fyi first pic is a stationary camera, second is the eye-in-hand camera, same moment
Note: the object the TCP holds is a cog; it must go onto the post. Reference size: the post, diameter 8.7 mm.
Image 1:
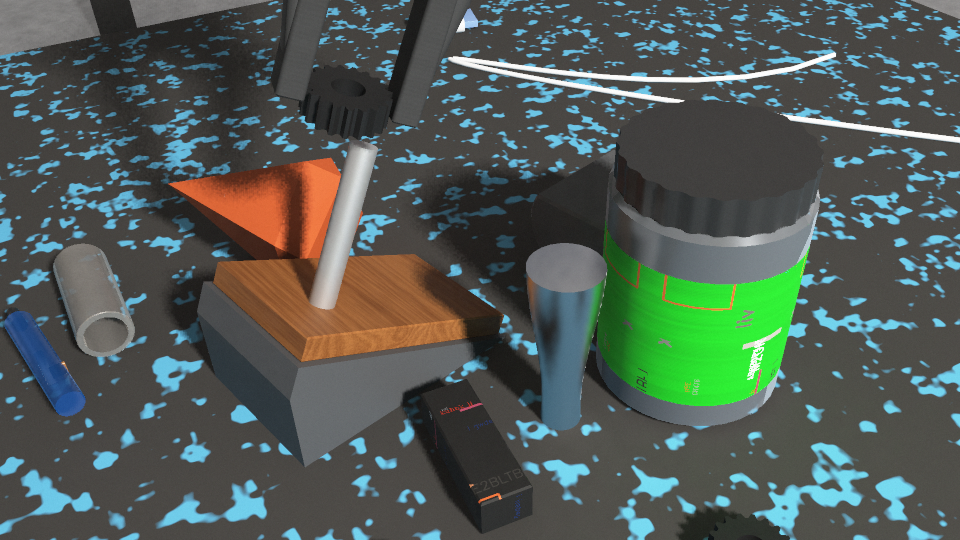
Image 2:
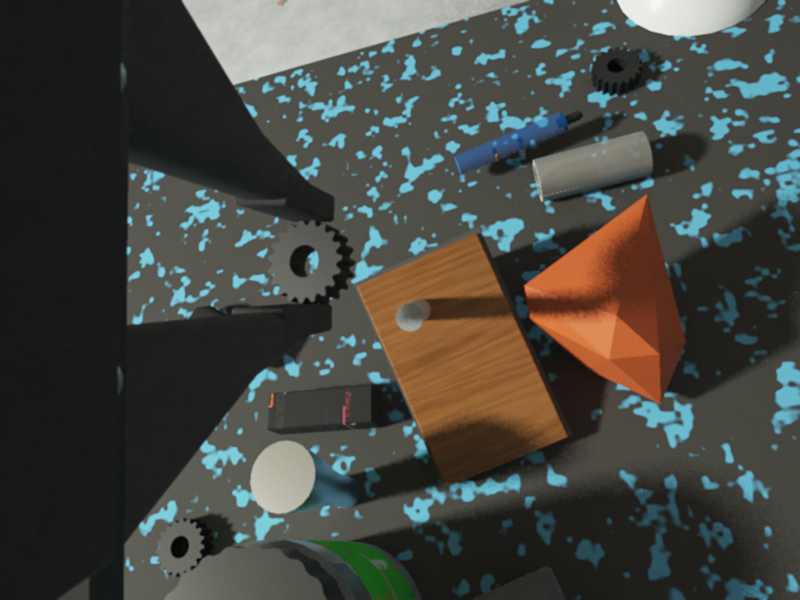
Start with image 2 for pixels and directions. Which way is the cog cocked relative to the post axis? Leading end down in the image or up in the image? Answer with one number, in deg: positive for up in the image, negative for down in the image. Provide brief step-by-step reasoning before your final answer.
Leading end at x=318, y=265
10 mm back along its center line: x=300, y=260
If it were straight, that would be at x=310, y=264
The difference has a component of 4.6 px up in the image
At about 3.66 px/mm, that's 4.6 / 3.66 = 1.3 mm
Its tail end leans asin(1.3 / 10) = 7° that way, so its leading end points down in the image
=> -7
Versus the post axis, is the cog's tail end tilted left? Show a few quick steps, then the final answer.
Leading end at x=318, y=265
10 mm back along its center line: x=300, y=260
If it were straight, that would be at x=310, y=264
The difference has a component of 10.1 px left
At about 3.59 px/mm, that's 10.1 / 3.59 = 2.8 mm
Its tail end leans asin(2.8 / 10) = 16° that way, so its leading end points right
=> yes
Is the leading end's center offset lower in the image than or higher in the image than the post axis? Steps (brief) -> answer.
Leading end at x=318, y=265, post at x=409, y=317
Gap along the axis ≈ 13.1 mm
Pushed straight on, it lands at x=328, y=267
Its miss has a component of 50.1 px up in the image
Scale that way ≈ 3.23 px/mm
Offset = 50.1 / 3.23 = 15.5 mm
=> higher
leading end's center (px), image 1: x=343, y=115
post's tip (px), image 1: x=364, y=145
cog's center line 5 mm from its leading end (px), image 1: x=346, y=98
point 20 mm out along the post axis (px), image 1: x=381, y=81
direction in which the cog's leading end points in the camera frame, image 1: [-0.26, 0.76, 0.60]
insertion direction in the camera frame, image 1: [-0.30, 0.90, 0.32]
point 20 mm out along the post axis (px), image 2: x=404, y=321
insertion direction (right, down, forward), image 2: [0.09, -0.03, 1.00]
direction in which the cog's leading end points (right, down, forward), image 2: [0.37, 0.10, 0.92]
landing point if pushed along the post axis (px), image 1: x=331, y=161
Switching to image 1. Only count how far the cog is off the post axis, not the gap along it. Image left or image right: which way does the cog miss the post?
Image left
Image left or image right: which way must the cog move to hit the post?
Image right
